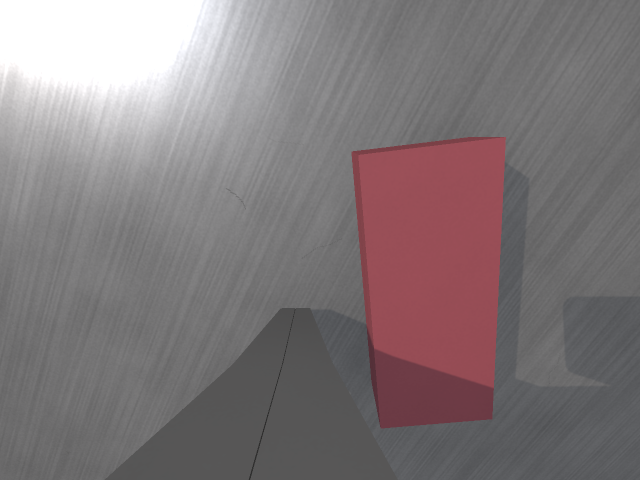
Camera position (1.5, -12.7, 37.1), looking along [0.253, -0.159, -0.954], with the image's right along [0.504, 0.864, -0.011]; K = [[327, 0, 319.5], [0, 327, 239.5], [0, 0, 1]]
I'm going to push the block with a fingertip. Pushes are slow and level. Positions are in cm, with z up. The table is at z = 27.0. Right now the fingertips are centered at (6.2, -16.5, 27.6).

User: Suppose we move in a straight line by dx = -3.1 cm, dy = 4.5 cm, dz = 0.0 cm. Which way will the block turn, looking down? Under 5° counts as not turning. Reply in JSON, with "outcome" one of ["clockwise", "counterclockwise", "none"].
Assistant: {"outcome": "clockwise"}

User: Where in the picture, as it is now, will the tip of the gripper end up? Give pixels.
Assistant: (376, 175)

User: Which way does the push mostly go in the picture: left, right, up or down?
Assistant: up

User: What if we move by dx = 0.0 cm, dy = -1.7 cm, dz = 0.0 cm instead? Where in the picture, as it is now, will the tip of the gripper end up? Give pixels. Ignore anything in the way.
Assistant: (253, 350)

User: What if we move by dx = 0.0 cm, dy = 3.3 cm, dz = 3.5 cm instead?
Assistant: (417, 349)
